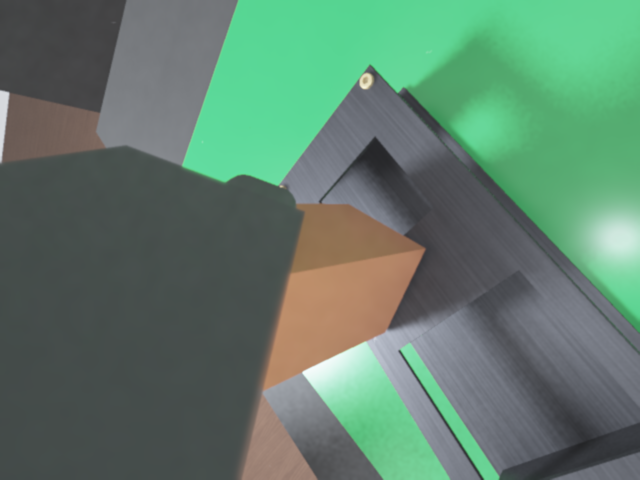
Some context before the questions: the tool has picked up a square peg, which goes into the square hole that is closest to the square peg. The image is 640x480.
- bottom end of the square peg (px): (366, 266)
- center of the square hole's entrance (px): (369, 204)
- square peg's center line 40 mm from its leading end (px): (302, 280)
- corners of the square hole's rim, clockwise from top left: (375, 135), (434, 207), (364, 270), (318, 201)
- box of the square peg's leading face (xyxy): [320, 204, 425, 332]
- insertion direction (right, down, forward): [0.64, -0.02, 0.77]
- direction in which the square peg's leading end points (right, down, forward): [0.67, -0.07, 0.74]
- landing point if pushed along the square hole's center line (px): (368, 266)
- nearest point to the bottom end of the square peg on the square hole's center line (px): (367, 203)
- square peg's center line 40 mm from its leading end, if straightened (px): (306, 275)
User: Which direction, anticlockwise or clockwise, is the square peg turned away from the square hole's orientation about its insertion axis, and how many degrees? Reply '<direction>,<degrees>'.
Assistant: anticlockwise,23
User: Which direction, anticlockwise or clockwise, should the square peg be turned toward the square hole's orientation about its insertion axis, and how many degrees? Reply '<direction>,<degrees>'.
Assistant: clockwise,23
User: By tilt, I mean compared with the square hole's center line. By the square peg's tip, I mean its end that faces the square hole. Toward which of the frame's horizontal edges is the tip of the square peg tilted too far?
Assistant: Toward the top edge
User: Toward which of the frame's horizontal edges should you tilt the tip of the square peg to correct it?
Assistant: Toward the bottom edge
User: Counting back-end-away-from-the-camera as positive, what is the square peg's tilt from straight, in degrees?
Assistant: 3 degrees
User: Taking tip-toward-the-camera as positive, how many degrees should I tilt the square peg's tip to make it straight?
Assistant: -3 degrees
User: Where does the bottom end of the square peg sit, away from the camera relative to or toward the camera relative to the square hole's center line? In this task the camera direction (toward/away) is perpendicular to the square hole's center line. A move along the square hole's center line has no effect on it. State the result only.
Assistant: away
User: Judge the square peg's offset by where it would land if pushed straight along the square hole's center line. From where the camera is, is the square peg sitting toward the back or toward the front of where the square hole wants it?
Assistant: back
